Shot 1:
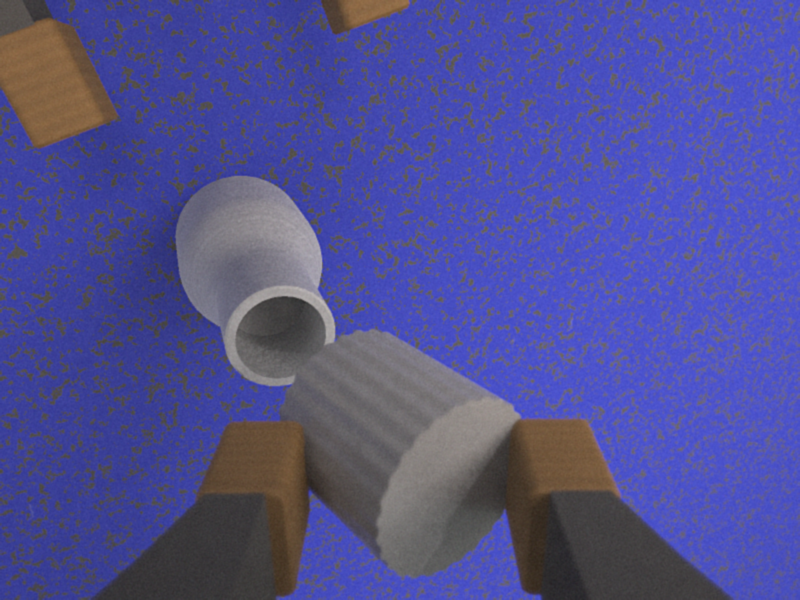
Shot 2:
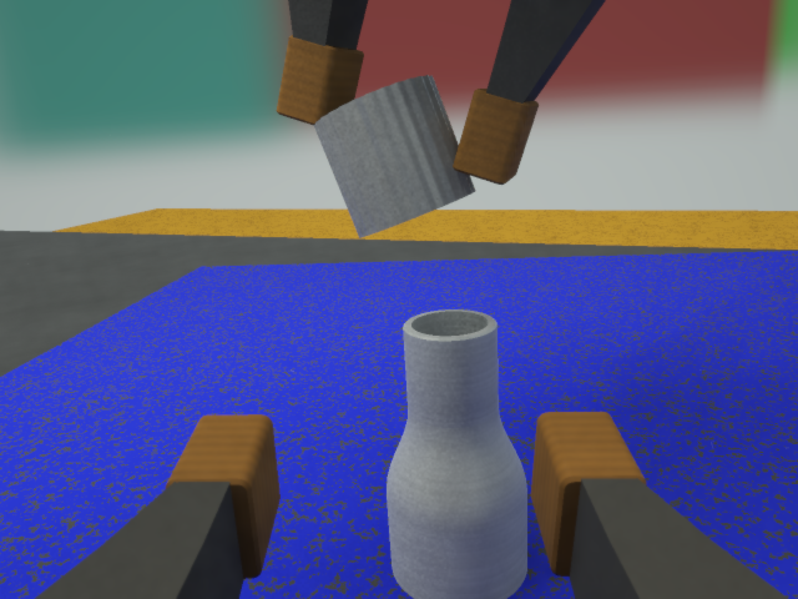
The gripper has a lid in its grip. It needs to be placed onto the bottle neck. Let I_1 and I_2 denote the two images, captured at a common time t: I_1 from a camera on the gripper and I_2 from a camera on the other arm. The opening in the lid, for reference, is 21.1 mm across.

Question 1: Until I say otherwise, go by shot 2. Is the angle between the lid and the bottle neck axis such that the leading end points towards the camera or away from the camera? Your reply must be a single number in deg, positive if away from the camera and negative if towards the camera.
-6
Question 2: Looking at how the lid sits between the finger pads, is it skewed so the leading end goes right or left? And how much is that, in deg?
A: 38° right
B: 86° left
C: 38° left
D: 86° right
A
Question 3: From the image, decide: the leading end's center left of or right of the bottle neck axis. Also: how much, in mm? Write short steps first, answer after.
Leading end at (417, 214), bottle neck at (449, 323)
Gap along the axis ≈ 23.1 mm
Pushed straight on, it lands at (422, 318)
Its miss has a component of 26.9 px left
Scale that way ≈ 4.58 px/mm
Offset = 26.9 / 4.58 = 5.9 mm
So: left, 5.9 mm
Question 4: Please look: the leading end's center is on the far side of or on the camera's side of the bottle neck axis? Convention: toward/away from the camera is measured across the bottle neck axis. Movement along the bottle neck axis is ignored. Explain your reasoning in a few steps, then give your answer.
Shot 2: leading end at (417, 214), bottle neck at (449, 323)
Shot 1: leading end at (351, 408), bottle neck at (281, 338)
Let g be the gap along the axis, d the offset away from shot 2's camera, and s the offset to the right in shot 2
s ≈ -5.9 mm
In shot 2 it looks 23.2 mm out along the axis: 0.95 g + 0.32 d + 0.01 s = 23.2
In shot 1 it looks 14.2 mm out along the axis: 0.46 g + 0.89 d + 0.02 s = 14.2
Solving: g = 23.1 mm, d = 4.2 mm
So: far side
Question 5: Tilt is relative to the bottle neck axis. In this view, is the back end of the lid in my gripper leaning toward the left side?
Yes
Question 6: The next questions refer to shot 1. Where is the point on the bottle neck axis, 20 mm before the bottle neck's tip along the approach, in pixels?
(303, 392)
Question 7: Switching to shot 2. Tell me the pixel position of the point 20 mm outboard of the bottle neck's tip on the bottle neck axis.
(446, 231)
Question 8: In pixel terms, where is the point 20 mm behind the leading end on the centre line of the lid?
(381, 124)
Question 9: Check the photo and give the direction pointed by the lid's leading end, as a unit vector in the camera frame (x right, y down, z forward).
[0.37, 0.92, 0.15]
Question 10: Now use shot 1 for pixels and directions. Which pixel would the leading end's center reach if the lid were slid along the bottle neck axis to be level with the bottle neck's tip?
(319, 344)
